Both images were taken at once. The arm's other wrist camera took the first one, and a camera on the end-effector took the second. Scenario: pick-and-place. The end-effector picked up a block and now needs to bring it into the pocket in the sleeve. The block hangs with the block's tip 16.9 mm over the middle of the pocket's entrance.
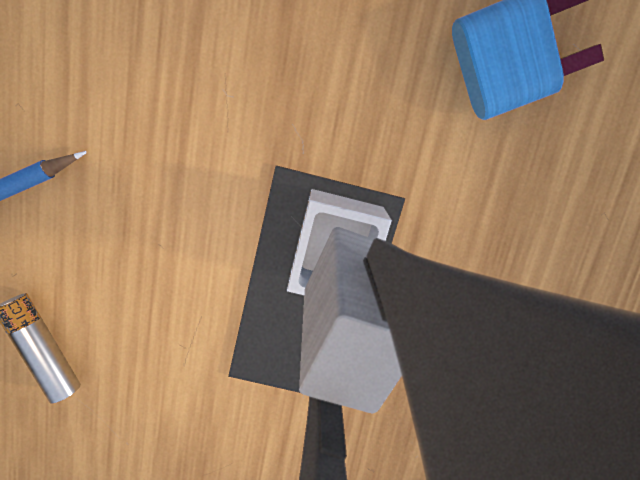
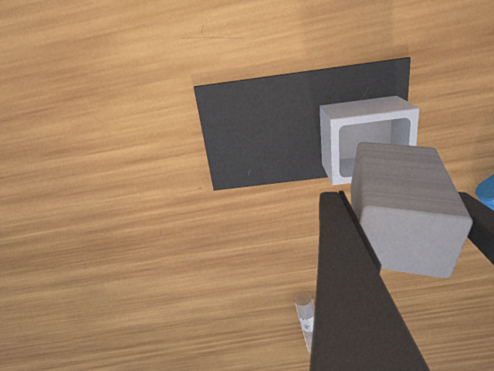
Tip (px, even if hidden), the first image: (349, 270)
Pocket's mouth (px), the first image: (338, 256)
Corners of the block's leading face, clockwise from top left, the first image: (335, 226), (396, 247), (362, 309), (304, 291)
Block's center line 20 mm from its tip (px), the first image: (352, 307)
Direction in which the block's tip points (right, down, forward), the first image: [0.00, -0.50, 0.87]
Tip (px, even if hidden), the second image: (390, 170)
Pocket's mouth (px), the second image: (373, 148)
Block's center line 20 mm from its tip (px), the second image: (397, 197)
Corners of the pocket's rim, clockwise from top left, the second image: (338, 126), (411, 116), (407, 170), (339, 178)
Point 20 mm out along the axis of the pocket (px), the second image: (390, 166)
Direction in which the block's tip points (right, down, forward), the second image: [0.23, -0.51, 0.83]
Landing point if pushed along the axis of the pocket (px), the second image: (376, 155)
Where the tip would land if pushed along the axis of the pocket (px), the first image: (347, 255)
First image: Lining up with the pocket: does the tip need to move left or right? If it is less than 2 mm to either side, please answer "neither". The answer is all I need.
Left
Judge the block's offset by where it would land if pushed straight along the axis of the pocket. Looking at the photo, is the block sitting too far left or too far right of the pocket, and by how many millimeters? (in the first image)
Too far right, 3 mm
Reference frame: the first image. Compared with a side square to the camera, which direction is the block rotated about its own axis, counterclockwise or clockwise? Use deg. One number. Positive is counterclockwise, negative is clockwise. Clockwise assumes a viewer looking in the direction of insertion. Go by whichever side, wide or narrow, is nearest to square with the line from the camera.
-28
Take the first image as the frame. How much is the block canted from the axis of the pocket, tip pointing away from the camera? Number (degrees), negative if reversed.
-14
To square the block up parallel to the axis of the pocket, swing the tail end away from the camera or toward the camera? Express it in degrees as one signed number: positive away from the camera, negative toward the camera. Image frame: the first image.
-14
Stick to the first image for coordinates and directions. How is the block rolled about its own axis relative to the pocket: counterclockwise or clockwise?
Clockwise
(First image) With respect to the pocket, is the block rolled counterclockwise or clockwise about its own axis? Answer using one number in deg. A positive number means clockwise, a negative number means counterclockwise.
8
